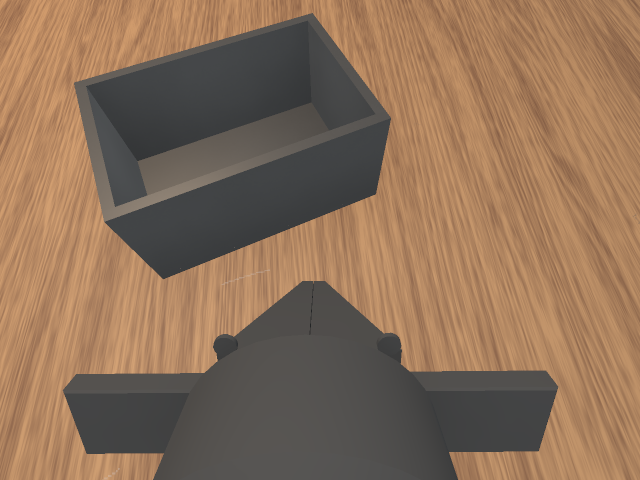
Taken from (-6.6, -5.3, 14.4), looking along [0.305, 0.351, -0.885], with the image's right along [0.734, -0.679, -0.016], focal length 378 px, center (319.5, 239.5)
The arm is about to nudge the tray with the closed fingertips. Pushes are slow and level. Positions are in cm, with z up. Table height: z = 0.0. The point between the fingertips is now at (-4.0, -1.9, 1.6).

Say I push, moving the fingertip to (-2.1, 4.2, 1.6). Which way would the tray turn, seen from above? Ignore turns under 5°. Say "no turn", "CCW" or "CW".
no turn

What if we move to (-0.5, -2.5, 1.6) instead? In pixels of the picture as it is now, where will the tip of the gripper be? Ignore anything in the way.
(393, 252)

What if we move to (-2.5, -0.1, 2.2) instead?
(309, 235)

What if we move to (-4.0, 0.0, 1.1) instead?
(280, 271)
